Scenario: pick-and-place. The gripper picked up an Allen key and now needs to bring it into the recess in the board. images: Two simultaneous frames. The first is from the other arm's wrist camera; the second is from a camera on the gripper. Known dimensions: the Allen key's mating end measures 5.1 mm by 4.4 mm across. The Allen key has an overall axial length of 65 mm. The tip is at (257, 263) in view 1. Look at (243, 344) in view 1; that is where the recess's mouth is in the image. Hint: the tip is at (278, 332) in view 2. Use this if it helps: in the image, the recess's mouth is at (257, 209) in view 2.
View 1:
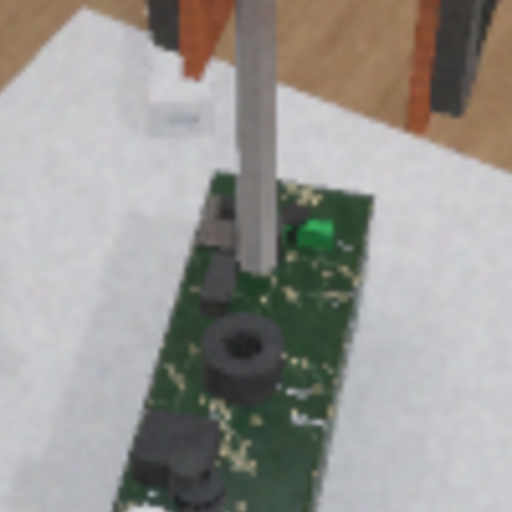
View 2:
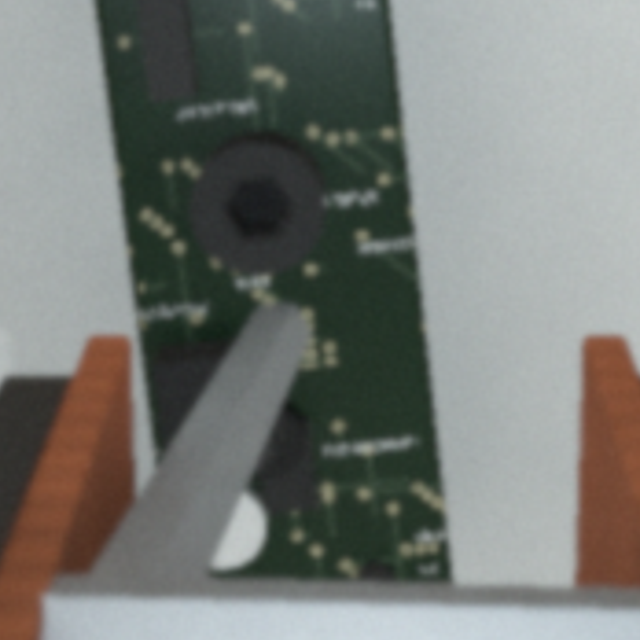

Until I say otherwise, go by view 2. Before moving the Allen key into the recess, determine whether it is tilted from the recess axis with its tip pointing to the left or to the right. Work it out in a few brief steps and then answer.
Tip at (278, 332)
50 mm back along its center line: (166, 543)
If it were straight, that would be at (235, 617)
The difference has a component of 69.1 px to the left
At about 21.49 px/mm, that's 69.1 / 21.49 = 3.2 mm
Its back end leans asin(3.2 / 50) = 4° that way, so its tip points to the right
Answer: Right

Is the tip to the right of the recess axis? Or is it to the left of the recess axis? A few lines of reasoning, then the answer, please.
Tip at (278, 332), recess at (257, 209)
Gap along the axis ≈ 22.7 mm
Pushed straight in, it lands at (288, 262)
Its miss has a component of 30.6 px to the right
Scale that way ≈ 11.58 px/mm
Offset = 30.6 / 11.58 = 2.6 mm
Answer: Right

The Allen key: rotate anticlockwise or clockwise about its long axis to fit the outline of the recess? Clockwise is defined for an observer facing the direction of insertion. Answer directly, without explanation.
Anticlockwise

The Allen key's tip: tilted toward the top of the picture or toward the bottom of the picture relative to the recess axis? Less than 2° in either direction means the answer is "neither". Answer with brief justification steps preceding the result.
Tip at (278, 332)
50 mm back along its center line: (166, 543)
If it were straight, that would be at (235, 617)
The difference has a component of 72.5 px toward the top of the picture
At about 20.49 px/mm, that's 72.5 / 20.49 = 3.5 mm
Its back end leans asin(3.5 / 50) = 4° that way, so its tip points toward the bottom of the picture
Answer: Down

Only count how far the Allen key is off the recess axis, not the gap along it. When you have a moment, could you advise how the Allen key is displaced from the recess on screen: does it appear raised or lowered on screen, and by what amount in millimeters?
Lowered, 4.7 mm

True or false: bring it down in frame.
False
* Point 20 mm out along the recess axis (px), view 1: (248, 248)
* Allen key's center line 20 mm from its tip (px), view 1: (256, 143)
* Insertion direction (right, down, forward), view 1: [-0.04, 0.68, 0.73]
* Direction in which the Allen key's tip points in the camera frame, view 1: [0.01, 0.74, 0.67]
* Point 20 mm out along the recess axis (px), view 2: (243, 262)
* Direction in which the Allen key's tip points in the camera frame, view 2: [0.06, -0.07, 1.00]
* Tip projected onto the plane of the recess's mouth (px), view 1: (251, 373)
